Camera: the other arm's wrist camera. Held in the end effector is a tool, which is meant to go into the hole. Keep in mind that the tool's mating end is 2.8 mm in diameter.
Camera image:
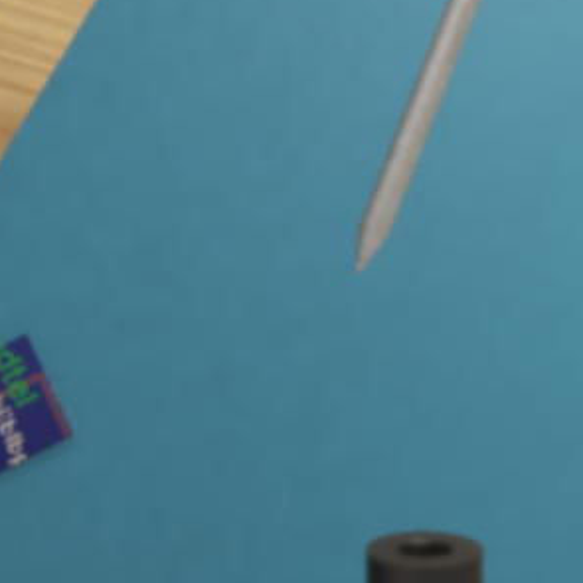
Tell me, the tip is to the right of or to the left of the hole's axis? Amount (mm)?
Left, 6 mm
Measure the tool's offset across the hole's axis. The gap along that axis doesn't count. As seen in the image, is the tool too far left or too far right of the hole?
Too far left
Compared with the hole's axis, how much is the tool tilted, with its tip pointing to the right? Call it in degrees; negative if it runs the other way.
-20
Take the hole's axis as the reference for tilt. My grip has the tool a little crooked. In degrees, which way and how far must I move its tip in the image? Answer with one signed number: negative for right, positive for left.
-20°
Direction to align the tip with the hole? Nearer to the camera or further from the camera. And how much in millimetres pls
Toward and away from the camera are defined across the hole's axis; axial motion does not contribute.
Nearer, 6 mm
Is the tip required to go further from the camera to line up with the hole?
No
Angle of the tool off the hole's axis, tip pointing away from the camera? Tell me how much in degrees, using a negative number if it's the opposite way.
-18
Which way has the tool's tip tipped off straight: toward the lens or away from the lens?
Toward the lens, by 18°.
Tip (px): [356, 272]
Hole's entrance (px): [424, 548]
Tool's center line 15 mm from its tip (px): [414, 126]
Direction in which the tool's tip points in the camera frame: [-0.35, 0.89, -0.30]
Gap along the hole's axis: 23 mm
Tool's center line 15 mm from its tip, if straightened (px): [357, 107]
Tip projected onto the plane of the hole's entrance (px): [355, 527]
